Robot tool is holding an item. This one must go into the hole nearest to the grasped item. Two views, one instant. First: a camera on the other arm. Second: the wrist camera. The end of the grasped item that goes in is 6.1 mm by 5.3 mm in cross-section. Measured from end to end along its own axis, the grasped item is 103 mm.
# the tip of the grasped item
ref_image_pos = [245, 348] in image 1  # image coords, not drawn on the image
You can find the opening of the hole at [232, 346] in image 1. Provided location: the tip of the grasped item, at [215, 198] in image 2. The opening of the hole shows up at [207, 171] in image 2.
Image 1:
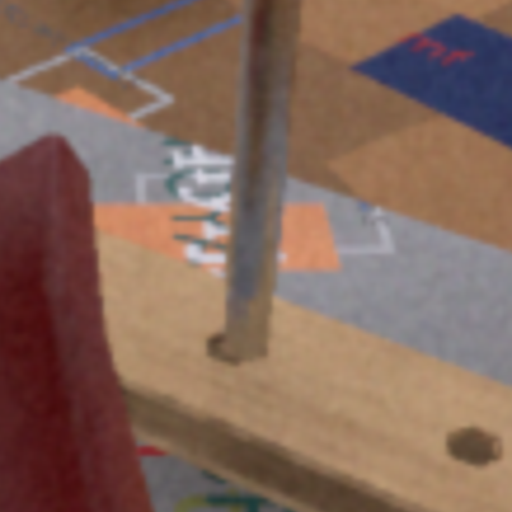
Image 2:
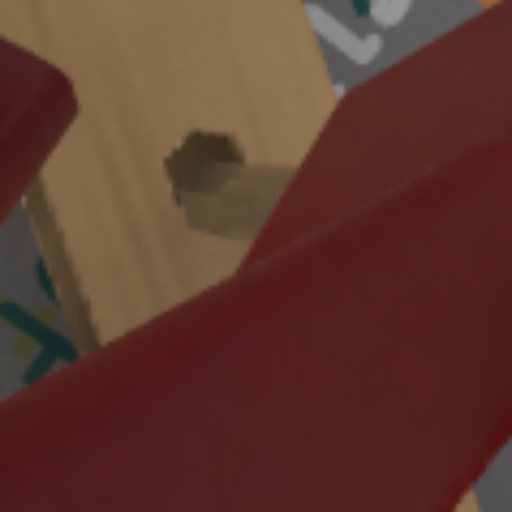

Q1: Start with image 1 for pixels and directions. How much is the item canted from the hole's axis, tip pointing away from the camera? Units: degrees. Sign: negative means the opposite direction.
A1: 0.0
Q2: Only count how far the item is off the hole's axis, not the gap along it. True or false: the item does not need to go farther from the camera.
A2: False
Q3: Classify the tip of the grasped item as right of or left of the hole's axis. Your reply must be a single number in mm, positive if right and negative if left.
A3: 1.6
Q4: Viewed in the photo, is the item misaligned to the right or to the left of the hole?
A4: Right
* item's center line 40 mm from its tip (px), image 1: [268, 59]
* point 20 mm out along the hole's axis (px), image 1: [242, 212]
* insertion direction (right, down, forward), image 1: [0.00, 0.87, 0.49]
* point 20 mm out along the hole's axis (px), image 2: [302, 181]
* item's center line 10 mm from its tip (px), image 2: [260, 204]
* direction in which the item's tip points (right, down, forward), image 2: [-0.51, -0.02, 0.86]
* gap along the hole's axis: 1.1 mm
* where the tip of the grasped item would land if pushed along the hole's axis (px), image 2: [210, 198]
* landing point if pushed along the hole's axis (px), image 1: [244, 355]
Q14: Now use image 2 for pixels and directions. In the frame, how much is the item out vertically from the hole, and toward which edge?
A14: 1.9 mm, toward the bottom edge
